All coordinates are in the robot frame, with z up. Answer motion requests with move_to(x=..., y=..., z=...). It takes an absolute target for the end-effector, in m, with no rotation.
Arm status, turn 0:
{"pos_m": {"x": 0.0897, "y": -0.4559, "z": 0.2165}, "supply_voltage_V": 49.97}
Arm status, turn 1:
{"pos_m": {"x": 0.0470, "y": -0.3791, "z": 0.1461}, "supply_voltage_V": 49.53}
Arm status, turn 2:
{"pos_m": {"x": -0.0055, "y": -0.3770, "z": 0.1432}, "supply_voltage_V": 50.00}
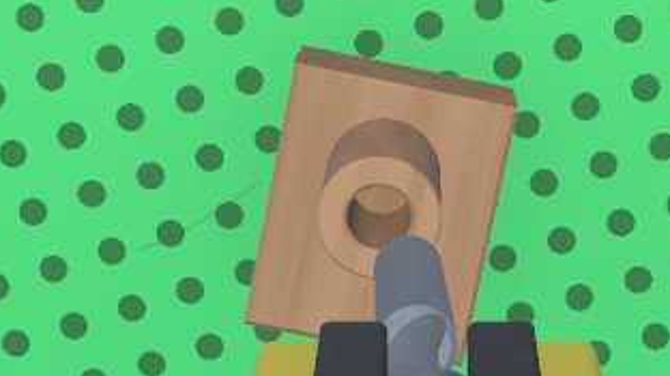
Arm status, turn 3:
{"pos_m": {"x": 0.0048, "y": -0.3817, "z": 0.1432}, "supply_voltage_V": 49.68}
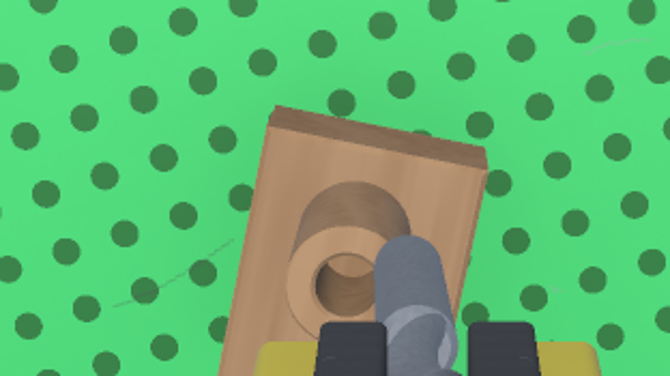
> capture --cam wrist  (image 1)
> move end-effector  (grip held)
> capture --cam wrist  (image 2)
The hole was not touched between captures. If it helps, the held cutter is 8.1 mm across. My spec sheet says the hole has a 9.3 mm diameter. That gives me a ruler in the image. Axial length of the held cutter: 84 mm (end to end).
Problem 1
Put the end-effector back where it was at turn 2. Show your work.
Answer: Now at {"x": 0.0048, "y": -0.3817, "z": 0.1432}
Move by {"x": -0.0103, "y": 0.0047, "z": 0.0000}
x: 0.0048 - 0.0103 = -0.0055
y: -0.3817 + 0.0047 = -0.3770
z: 0.1432 + 0.0000 = 0.1432
Final answer: move_to(x=-0.0055, y=-0.3770, z=0.1432)
